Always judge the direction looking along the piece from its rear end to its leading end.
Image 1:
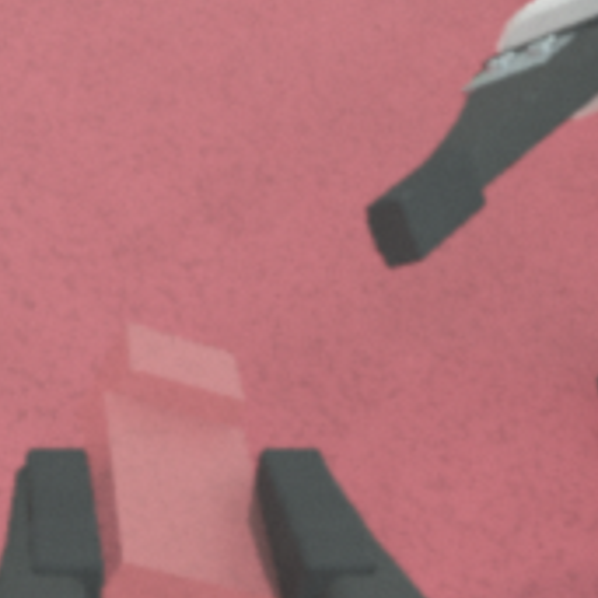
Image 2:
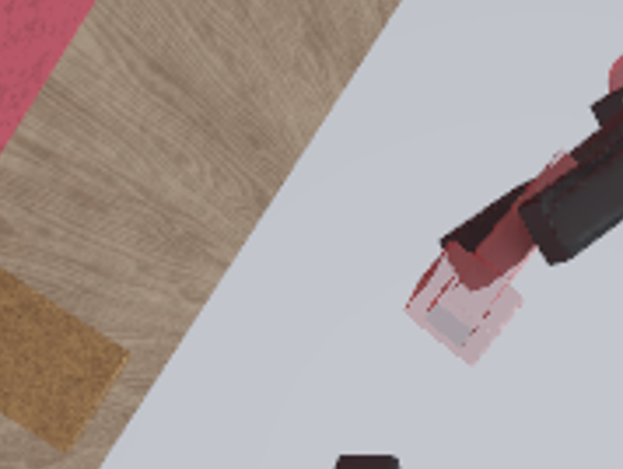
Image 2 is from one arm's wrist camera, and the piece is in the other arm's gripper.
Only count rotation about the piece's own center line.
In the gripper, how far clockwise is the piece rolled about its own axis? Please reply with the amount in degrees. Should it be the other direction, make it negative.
19.9

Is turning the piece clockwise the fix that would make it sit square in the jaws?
No
